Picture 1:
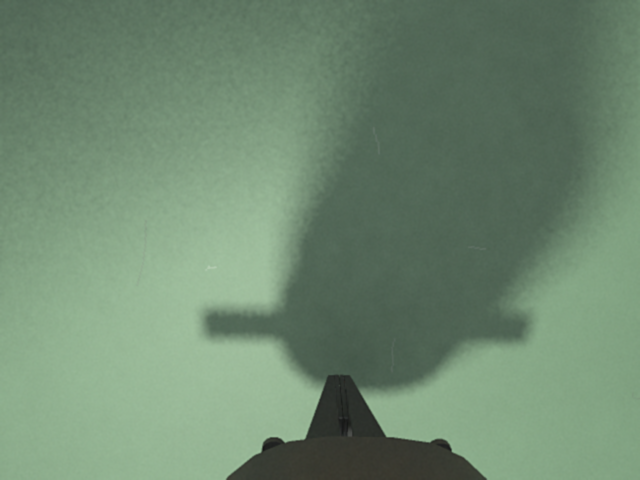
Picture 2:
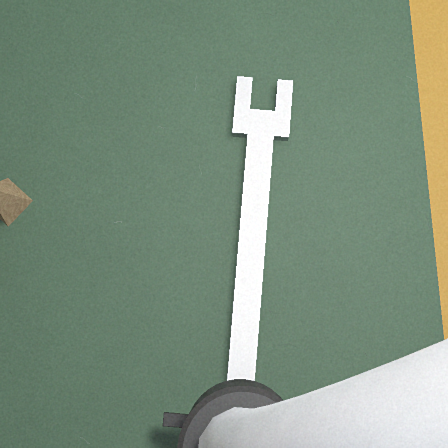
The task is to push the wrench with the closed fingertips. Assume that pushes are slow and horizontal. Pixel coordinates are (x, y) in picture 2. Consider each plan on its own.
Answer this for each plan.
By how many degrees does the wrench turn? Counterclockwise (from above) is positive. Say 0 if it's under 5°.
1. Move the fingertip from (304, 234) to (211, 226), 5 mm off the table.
-22
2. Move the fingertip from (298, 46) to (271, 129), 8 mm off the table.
0
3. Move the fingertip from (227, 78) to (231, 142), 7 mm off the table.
0
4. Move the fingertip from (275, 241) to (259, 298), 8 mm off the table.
0
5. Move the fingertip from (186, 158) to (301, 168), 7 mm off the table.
-21
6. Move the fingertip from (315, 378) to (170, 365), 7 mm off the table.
-22
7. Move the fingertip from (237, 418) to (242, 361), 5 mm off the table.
0
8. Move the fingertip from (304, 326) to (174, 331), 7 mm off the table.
-25
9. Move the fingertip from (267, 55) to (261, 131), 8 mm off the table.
0
